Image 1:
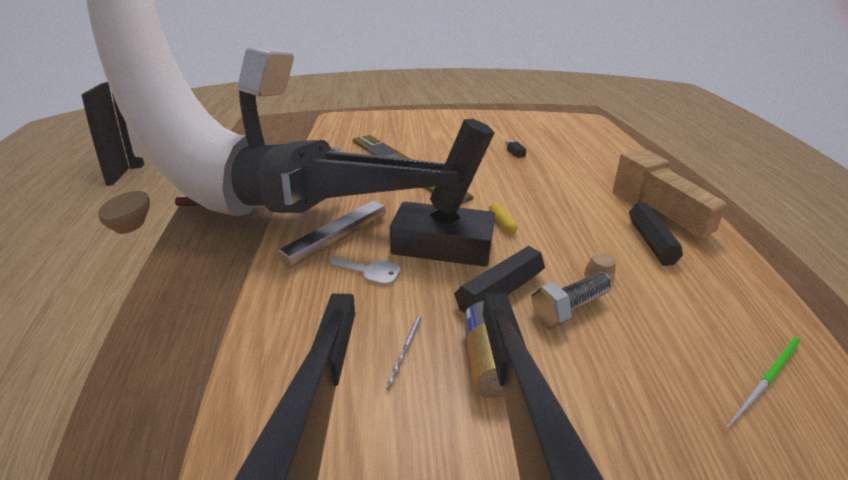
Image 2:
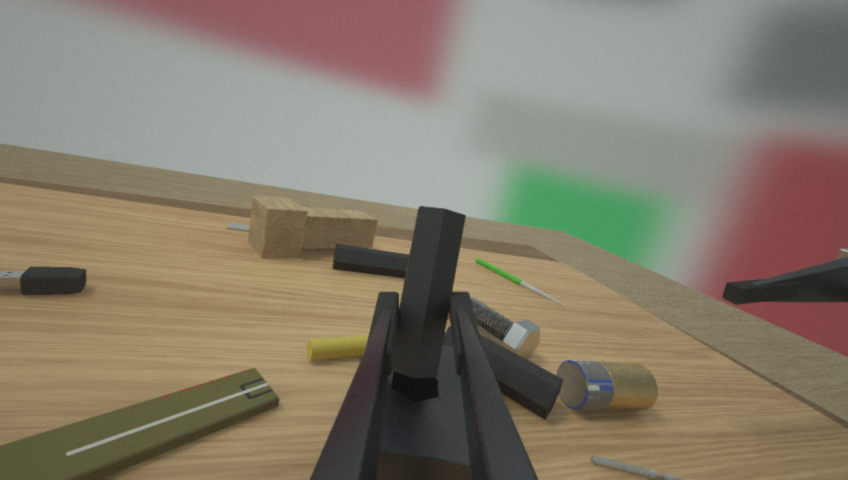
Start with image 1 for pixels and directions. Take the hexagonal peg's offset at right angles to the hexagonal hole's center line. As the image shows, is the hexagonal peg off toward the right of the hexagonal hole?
No
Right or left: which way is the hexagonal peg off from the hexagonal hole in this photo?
It's off to the left.
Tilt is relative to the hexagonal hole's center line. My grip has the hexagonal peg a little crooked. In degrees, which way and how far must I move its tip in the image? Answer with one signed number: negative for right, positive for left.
-19°
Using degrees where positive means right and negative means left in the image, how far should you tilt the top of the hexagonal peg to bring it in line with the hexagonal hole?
-19°
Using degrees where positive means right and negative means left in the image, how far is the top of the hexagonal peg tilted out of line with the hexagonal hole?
19°
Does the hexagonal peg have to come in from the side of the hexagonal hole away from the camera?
Yes
